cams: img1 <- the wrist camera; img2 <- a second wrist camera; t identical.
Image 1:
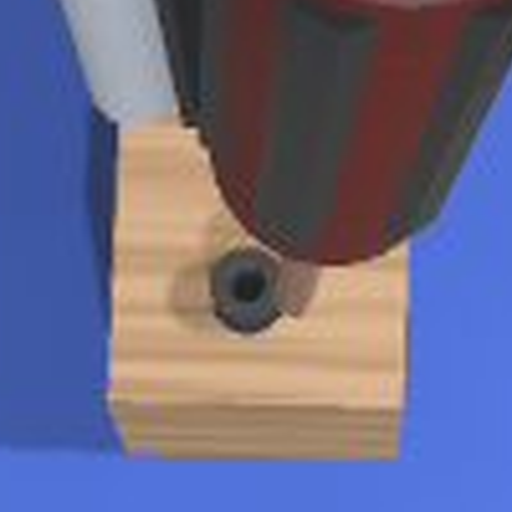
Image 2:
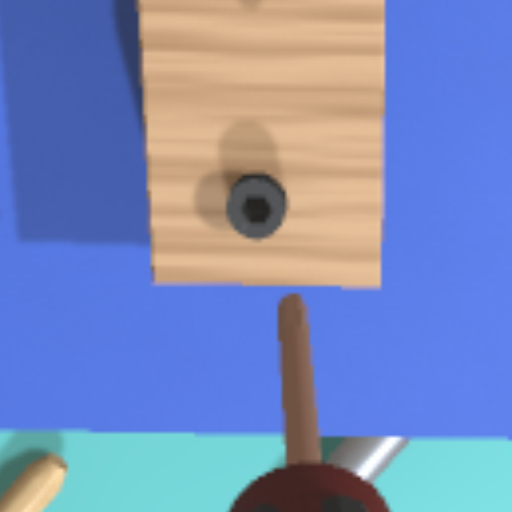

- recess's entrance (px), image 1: (246, 283)
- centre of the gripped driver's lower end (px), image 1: (292, 299)
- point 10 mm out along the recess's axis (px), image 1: (241, 248)
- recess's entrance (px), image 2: (255, 209)
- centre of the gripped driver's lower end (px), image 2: (291, 306)
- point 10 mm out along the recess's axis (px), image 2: (249, 227)
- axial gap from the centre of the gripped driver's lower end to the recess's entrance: 1.8 cm
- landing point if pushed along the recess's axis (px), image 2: (299, 270)
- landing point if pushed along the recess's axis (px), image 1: (298, 358)
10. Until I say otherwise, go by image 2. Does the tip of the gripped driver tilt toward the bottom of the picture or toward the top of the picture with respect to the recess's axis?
up
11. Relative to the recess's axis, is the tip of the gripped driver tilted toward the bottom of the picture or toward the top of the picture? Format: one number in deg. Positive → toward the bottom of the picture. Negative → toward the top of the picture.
-8
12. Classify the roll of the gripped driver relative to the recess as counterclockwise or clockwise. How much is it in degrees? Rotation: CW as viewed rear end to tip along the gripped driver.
Can't tell exactly from this view: somewhere between 14° clockwise and 19° counterclockwise. I'd look again from closer, or from another side.
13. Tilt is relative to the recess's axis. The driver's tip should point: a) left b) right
b
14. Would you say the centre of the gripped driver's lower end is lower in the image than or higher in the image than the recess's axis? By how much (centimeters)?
lower, 0.8 cm
